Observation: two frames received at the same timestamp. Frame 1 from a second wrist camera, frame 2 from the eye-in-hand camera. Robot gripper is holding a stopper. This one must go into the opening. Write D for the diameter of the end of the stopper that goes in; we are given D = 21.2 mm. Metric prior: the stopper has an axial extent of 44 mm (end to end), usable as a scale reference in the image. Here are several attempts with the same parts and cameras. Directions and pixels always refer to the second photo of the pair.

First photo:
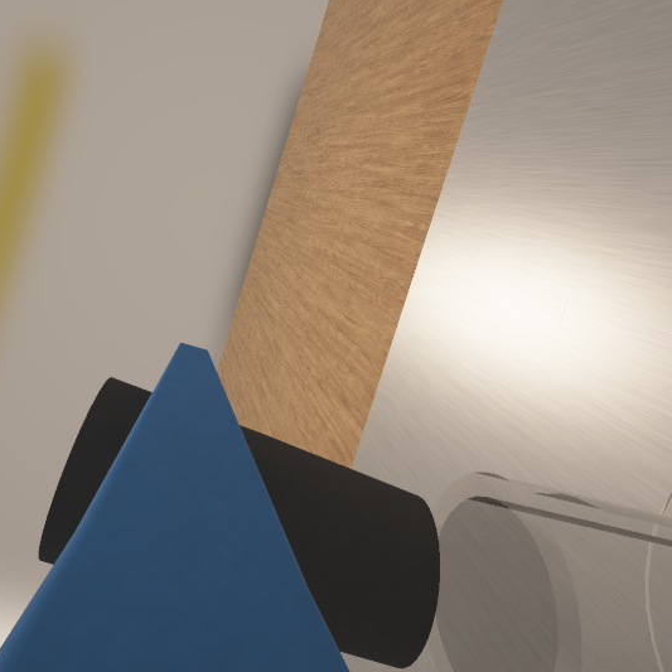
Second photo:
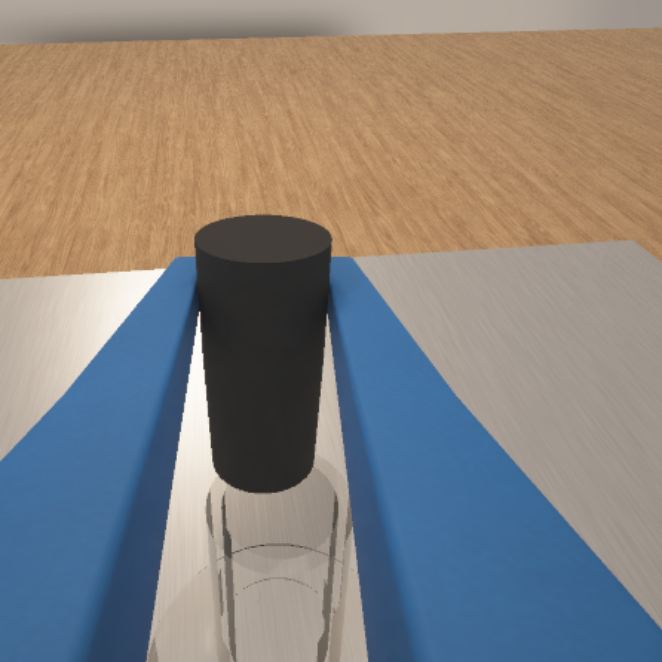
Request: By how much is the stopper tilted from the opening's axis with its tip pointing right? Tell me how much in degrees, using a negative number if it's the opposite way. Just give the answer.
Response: 0

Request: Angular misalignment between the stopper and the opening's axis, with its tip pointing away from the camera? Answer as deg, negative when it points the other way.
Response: -9

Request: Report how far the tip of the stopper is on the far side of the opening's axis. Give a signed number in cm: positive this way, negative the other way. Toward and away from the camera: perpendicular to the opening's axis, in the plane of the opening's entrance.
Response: 0.43

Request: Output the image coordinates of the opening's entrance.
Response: (280, 503)

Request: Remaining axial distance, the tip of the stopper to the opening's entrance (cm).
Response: 0.76 cm

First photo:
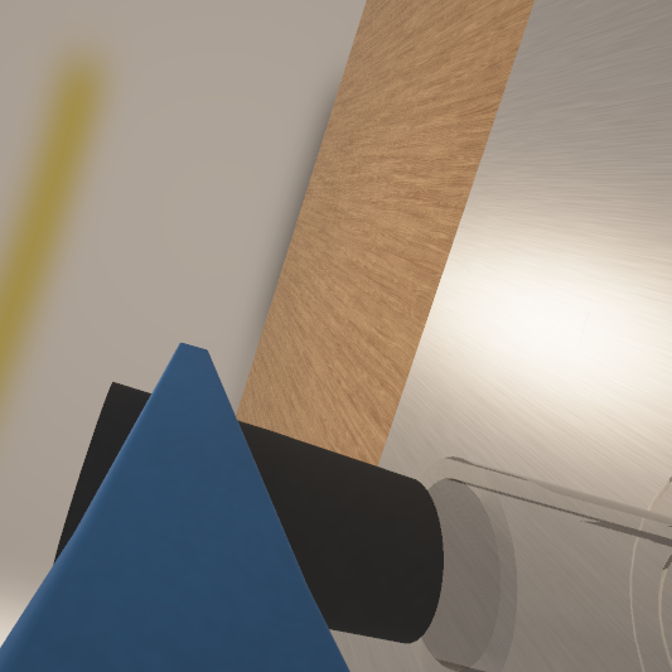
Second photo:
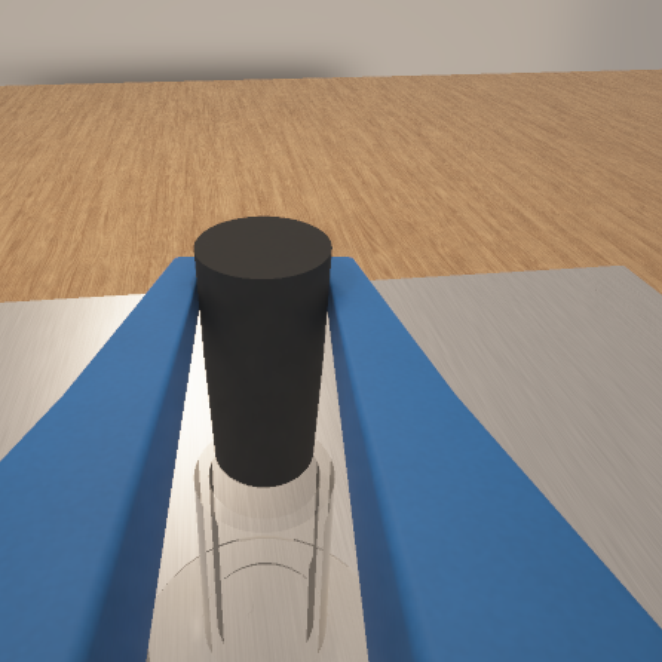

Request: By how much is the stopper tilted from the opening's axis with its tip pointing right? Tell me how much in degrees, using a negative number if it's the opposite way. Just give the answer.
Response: 0

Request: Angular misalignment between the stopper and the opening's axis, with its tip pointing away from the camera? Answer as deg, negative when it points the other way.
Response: 0

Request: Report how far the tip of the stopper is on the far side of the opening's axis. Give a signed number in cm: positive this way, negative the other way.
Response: 0.00

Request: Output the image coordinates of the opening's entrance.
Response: (264, 471)

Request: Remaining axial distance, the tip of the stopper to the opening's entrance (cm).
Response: 0.62 cm
